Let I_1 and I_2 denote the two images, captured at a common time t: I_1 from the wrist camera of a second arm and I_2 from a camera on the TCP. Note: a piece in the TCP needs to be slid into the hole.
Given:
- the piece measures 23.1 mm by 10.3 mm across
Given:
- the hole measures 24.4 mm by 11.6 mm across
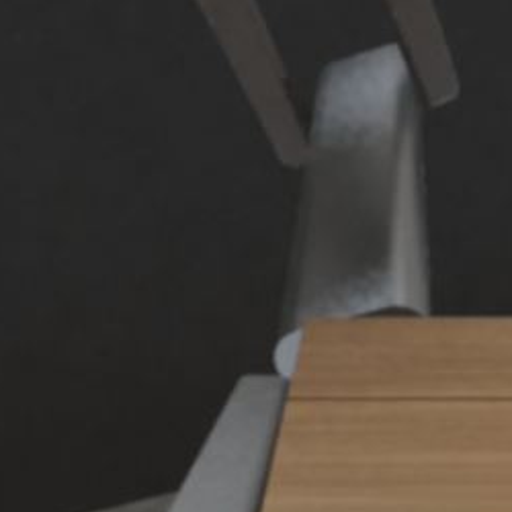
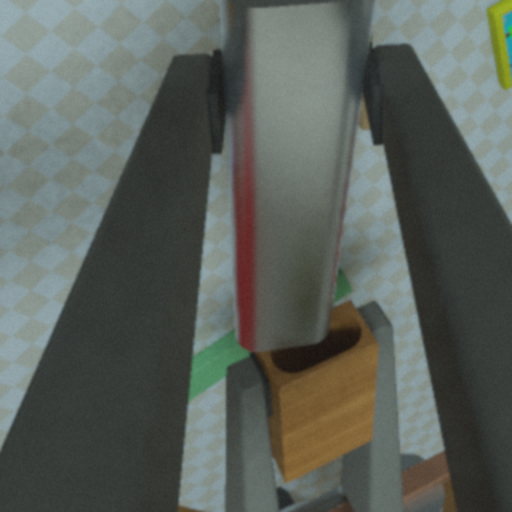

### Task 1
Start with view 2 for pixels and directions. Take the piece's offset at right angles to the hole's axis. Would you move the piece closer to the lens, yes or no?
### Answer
No

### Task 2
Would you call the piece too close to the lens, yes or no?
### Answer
Yes

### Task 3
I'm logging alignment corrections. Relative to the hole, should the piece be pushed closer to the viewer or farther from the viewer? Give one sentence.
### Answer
It should be pushed farther from the viewer.

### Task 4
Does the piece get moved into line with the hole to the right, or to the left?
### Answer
right

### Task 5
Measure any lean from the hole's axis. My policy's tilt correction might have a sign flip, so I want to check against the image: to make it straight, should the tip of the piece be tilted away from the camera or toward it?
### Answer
The tip should be tilted toward the camera.

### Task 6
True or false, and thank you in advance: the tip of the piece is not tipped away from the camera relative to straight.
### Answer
False

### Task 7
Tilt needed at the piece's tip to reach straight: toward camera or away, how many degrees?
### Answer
Toward, 8°

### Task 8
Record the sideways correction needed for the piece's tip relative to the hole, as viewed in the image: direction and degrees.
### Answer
Right, 3°

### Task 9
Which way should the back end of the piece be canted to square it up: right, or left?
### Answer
It should be canted left.

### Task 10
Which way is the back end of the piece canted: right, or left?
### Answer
It's canted right.

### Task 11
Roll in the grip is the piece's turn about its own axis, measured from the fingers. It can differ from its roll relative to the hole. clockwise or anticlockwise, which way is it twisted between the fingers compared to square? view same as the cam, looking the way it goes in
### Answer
anticlockwise

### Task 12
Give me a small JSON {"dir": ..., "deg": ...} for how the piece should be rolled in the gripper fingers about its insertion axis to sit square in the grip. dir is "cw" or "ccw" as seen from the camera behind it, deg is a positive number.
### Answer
{"dir": "cw", "deg": 6}

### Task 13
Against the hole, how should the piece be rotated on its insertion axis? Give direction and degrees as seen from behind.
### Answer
Anticlockwise 17°

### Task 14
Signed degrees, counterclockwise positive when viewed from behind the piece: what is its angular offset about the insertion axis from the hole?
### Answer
-17

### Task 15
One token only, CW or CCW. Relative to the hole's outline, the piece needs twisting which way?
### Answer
CCW
